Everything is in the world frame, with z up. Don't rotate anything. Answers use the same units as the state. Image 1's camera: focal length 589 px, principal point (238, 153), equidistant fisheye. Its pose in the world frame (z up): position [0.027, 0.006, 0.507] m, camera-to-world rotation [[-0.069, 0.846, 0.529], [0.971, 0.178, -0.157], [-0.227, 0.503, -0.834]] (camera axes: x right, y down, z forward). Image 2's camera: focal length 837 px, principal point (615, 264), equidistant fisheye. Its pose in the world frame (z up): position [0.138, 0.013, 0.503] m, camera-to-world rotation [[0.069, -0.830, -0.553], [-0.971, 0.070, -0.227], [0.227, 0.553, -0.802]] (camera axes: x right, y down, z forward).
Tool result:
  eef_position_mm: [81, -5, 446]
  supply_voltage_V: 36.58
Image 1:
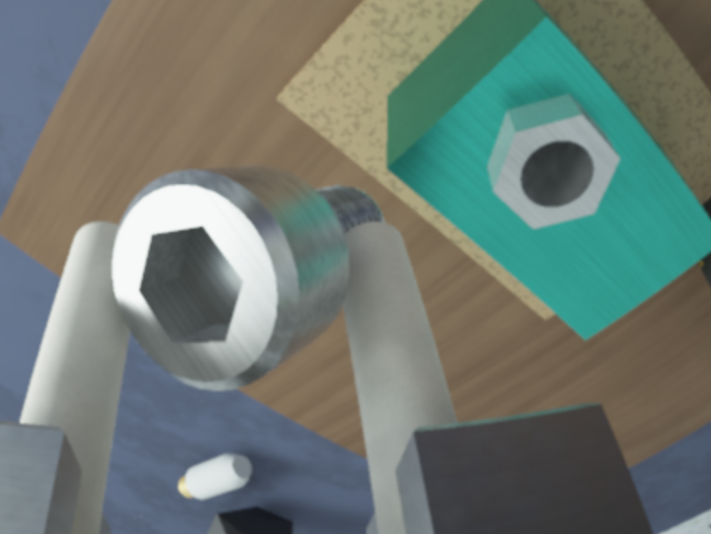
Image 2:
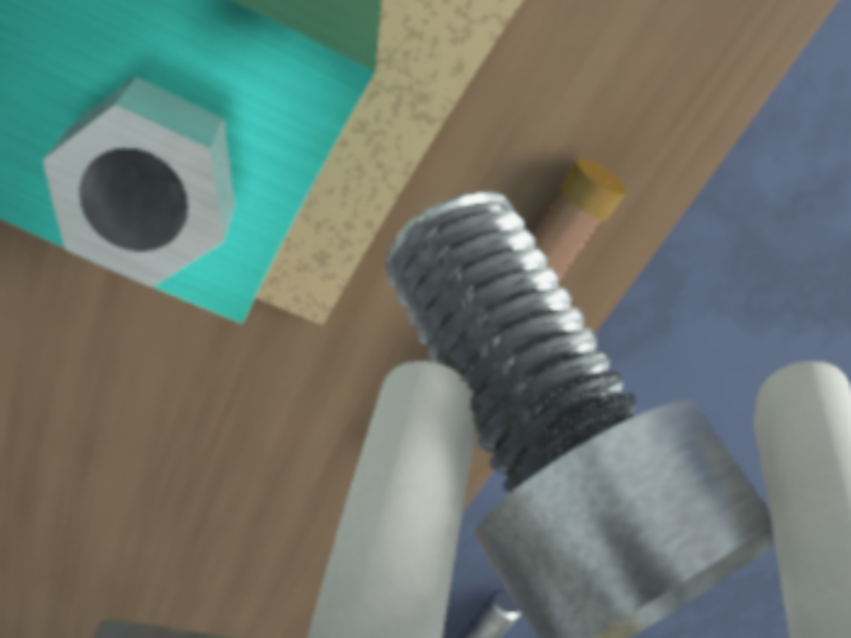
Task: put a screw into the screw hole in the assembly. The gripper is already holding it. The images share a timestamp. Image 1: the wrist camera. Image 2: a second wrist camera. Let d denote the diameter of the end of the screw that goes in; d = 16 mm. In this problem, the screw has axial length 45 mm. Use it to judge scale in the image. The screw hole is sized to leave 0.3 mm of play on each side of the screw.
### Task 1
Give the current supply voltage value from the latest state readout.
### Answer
36.58 V
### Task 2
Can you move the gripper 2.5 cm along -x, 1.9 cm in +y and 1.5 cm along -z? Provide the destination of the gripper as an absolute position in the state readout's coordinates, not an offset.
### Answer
[56, 14, 431]
